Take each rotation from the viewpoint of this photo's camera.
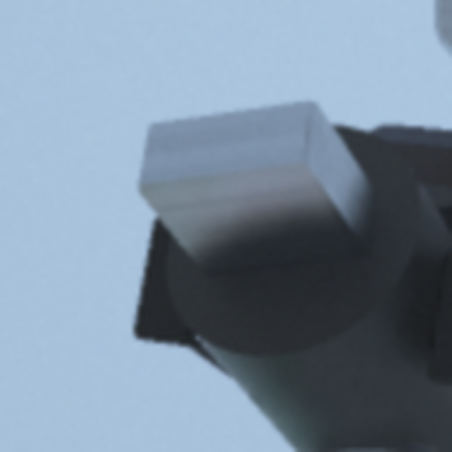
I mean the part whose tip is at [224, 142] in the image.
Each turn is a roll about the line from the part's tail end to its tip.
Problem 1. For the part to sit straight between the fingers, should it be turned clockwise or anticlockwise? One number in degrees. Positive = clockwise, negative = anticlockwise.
+15
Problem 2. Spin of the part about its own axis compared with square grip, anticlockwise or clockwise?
Anticlockwise
